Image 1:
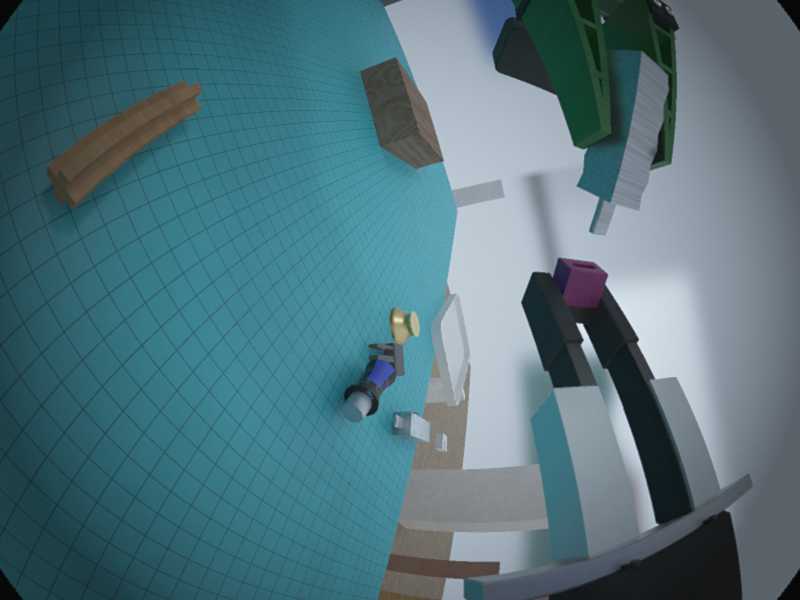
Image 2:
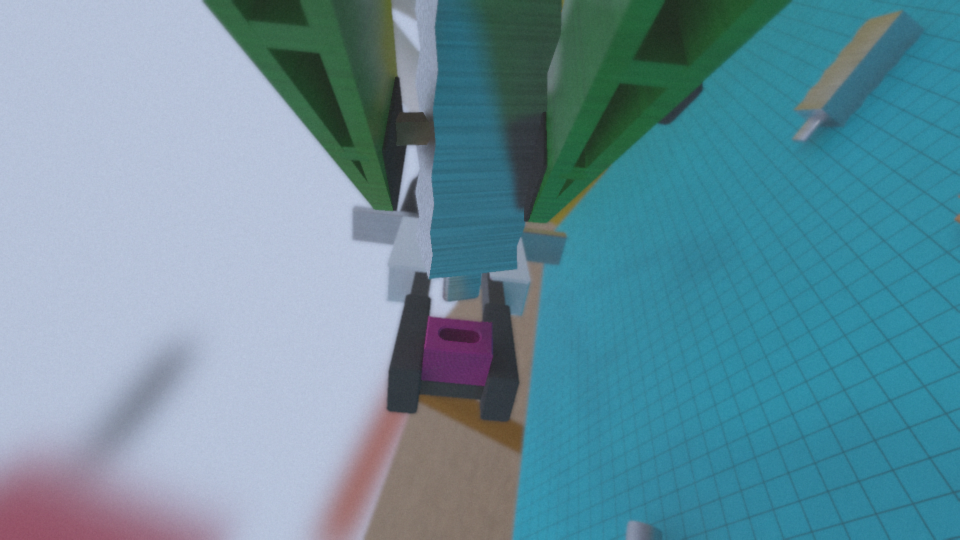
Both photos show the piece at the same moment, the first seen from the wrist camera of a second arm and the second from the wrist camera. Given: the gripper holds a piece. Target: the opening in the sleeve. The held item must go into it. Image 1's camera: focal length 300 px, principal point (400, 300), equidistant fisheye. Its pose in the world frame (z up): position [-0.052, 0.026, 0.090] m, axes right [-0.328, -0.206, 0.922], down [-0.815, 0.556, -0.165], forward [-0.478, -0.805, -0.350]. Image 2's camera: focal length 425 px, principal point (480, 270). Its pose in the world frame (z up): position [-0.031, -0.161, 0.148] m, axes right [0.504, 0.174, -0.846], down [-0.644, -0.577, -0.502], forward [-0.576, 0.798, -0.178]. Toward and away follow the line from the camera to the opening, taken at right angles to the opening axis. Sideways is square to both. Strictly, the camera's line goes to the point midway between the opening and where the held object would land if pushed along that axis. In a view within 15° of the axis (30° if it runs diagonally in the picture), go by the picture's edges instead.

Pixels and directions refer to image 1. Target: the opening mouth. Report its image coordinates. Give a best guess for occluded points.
(583, 265)
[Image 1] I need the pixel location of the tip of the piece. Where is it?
(597, 233)
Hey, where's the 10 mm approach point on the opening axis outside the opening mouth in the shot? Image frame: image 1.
(590, 241)
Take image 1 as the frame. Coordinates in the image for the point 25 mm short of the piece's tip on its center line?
(616, 170)
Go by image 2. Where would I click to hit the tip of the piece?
(460, 296)
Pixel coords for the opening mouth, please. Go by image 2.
(459, 334)
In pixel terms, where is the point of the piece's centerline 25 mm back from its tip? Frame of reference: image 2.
(468, 212)
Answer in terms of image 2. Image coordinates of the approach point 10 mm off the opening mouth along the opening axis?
(464, 310)
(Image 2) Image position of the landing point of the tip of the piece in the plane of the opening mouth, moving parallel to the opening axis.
(455, 330)
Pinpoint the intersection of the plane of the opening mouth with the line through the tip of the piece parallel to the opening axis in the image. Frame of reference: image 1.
(587, 266)
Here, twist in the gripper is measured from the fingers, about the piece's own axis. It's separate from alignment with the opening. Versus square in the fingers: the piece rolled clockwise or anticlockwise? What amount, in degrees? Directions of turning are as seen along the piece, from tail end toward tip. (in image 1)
Anticlockwise, 17 degrees
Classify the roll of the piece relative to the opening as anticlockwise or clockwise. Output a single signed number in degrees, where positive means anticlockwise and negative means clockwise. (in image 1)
+17
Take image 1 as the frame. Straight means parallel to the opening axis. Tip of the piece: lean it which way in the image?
Right
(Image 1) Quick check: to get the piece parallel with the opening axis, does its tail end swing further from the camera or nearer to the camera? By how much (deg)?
Further, 1 degree
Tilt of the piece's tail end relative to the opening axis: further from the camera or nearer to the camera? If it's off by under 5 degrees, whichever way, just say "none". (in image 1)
none
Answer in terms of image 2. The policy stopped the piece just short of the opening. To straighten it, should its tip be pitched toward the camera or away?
Its tip should be pitched away from the camera.
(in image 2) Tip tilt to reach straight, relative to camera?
4° away from the camera.
